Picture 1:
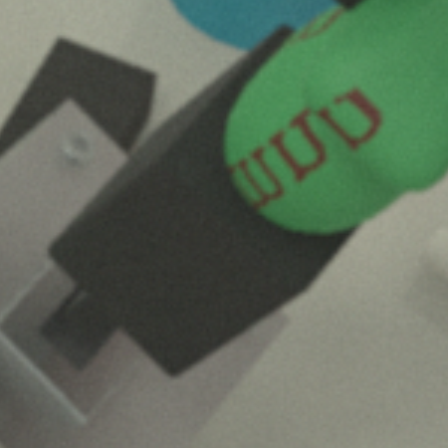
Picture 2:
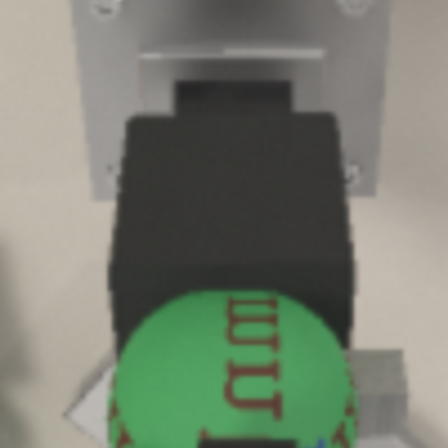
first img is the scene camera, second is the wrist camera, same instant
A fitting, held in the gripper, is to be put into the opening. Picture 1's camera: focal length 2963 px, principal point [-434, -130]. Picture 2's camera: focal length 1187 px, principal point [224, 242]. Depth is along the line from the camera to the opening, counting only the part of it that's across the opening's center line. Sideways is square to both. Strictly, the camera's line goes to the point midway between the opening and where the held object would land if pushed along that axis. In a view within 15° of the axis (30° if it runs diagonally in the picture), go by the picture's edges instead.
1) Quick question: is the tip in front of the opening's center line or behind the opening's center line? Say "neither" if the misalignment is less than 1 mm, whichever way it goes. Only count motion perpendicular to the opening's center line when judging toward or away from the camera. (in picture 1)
neither
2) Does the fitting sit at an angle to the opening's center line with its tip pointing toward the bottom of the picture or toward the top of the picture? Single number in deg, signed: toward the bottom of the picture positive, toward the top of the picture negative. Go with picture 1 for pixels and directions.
1
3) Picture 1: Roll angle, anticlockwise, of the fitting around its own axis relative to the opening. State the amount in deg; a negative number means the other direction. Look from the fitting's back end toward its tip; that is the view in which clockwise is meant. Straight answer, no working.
0
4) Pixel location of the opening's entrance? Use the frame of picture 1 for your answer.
[97, 308]
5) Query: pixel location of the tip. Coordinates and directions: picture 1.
[109, 292]
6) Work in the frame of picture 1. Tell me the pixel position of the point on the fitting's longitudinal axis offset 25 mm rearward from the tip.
[198, 225]
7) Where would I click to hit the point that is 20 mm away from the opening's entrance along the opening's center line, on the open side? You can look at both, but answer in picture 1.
[167, 257]
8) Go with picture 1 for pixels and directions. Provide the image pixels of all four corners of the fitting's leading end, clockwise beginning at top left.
[126, 242], [155, 271], [91, 343], [62, 314]
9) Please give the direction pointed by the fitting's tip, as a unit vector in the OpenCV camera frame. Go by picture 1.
[-0.30, 0.46, 0.83]
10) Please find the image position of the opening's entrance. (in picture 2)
[233, 102]
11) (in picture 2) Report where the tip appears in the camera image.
[233, 115]
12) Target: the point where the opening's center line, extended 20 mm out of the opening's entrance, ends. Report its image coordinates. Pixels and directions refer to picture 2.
[232, 179]
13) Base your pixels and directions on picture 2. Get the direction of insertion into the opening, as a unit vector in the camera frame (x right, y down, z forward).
[0.01, -0.64, 0.77]
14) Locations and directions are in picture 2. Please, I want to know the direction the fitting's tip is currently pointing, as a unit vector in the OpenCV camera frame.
[0.01, -0.63, 0.77]
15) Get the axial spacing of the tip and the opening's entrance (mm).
4.7
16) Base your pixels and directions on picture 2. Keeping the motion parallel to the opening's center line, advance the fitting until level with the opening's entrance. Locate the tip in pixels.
[233, 98]
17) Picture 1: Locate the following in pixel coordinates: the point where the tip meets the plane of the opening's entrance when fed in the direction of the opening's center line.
[93, 303]
